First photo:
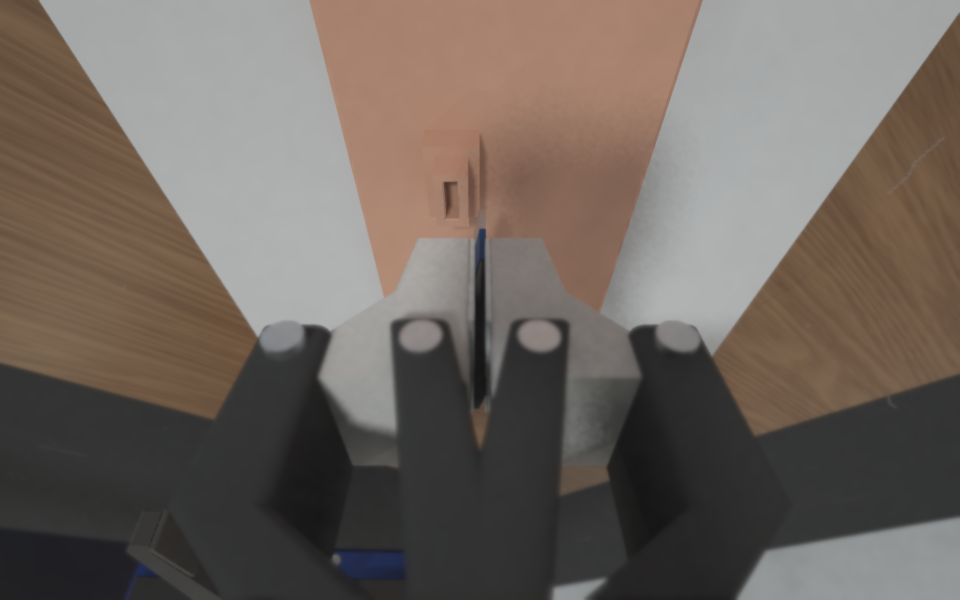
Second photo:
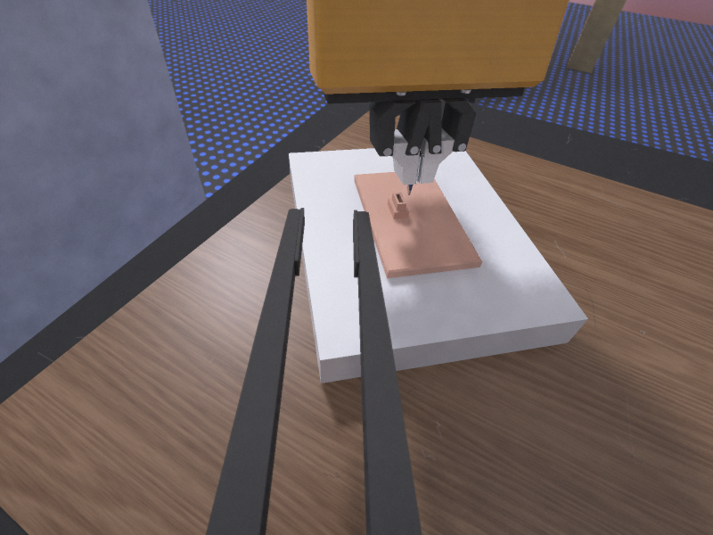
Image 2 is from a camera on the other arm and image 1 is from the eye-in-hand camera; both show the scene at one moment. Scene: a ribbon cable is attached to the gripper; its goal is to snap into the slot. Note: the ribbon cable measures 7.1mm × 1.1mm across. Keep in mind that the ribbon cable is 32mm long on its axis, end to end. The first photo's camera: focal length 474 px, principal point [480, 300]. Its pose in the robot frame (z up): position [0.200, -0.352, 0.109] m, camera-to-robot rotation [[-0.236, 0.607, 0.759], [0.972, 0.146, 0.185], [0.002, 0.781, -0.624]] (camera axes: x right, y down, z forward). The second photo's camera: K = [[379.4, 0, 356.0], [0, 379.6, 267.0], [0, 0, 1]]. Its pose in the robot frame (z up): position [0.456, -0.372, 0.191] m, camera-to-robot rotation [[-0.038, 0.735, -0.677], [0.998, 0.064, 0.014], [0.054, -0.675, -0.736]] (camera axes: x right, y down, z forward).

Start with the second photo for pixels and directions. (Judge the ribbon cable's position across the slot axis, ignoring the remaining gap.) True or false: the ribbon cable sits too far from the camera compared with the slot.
True
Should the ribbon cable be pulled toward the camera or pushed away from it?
pulled
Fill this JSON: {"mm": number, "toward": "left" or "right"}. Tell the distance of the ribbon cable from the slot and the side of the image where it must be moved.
{"mm": 4.8, "toward": "left"}
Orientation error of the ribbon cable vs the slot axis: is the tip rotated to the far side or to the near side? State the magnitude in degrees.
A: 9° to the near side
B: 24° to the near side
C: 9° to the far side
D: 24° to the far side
C
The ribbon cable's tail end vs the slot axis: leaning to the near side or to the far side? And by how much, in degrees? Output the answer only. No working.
Near side, 9°
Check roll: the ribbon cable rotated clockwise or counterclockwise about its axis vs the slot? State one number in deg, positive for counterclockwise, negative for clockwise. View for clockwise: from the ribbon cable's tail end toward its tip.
-9
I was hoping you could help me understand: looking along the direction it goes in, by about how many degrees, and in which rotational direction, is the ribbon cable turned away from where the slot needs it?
9° clockwise
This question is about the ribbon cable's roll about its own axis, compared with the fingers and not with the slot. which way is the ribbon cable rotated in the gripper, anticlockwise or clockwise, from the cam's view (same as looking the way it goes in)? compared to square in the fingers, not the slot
clockwise
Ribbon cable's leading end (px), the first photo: [479, 222]
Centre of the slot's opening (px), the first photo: [451, 201]
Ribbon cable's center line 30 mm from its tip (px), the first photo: [480, 388]
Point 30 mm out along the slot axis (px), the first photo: [444, 339]
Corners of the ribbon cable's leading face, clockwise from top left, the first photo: [479, 209], [485, 209], [479, 234], [473, 234]
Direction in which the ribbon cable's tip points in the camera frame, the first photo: [0.00, -0.88, 0.48]
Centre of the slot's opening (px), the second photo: [399, 198]
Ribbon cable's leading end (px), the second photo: [408, 191]
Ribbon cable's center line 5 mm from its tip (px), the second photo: [410, 185]
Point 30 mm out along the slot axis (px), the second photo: [406, 156]
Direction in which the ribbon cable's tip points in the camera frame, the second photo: [-0.09, 0.54, 0.84]
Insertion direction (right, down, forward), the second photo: [-0.05, 0.67, 0.74]
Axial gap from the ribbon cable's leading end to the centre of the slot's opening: 0.0052 m
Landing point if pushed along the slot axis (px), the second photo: [407, 197]
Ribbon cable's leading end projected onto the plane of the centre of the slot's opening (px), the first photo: [479, 203]
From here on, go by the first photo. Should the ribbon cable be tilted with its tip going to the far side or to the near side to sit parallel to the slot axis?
Far side
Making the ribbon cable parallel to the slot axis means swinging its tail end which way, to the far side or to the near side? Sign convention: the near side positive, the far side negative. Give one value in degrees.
10
